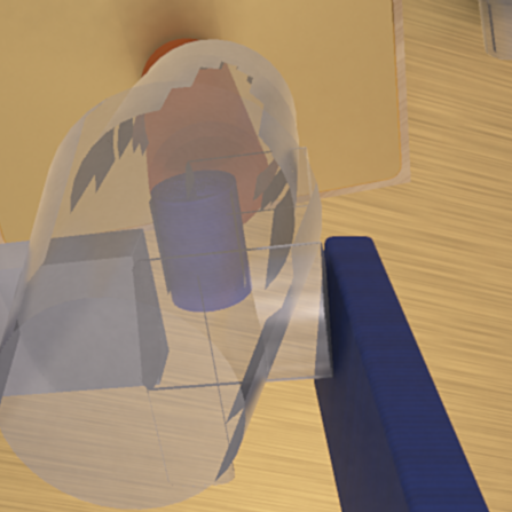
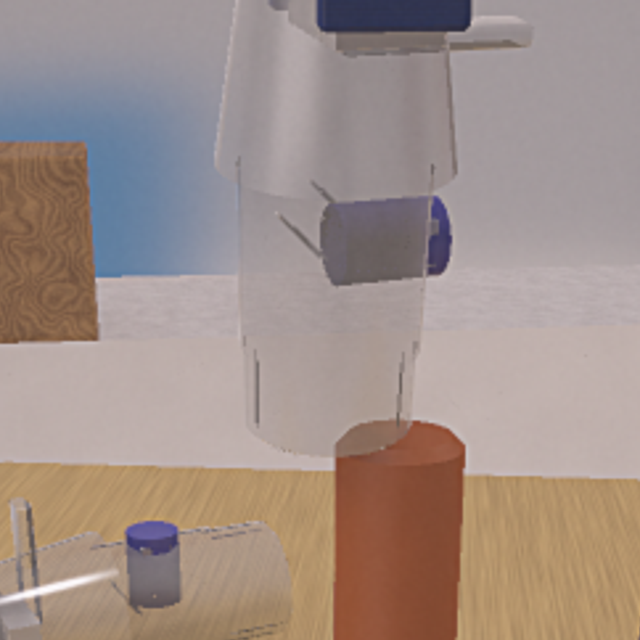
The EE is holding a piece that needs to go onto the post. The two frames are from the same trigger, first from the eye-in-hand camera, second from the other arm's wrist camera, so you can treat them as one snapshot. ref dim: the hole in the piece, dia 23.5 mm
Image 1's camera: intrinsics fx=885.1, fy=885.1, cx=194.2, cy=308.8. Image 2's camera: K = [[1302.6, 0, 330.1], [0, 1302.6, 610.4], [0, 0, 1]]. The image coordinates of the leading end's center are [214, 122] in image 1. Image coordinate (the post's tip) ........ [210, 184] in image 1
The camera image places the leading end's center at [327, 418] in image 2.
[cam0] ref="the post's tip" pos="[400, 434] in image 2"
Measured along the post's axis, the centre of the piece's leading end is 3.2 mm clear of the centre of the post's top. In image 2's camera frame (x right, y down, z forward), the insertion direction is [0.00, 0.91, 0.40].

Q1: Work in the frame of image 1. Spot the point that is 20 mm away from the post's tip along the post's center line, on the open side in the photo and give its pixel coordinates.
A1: [221, 232]

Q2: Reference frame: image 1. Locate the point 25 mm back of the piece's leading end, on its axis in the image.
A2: [196, 176]

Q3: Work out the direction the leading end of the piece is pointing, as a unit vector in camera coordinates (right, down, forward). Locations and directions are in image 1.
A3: [0.12, -0.48, 0.87]

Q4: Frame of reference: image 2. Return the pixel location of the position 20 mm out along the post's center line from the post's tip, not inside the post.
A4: [403, 312]

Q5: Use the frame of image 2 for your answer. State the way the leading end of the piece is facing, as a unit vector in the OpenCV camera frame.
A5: [-0.03, 0.82, 0.57]

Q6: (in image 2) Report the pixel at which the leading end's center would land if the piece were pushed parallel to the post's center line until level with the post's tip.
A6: [327, 437]

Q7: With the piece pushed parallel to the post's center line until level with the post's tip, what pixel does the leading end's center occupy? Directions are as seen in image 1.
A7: [212, 116]

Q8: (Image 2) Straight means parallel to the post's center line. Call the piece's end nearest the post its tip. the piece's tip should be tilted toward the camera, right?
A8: yes

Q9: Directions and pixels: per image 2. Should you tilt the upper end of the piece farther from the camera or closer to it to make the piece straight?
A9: farther

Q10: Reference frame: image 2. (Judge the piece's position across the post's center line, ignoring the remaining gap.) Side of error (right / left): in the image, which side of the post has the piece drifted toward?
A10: Left

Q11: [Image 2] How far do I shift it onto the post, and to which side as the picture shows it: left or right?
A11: 12.0 mm to the right
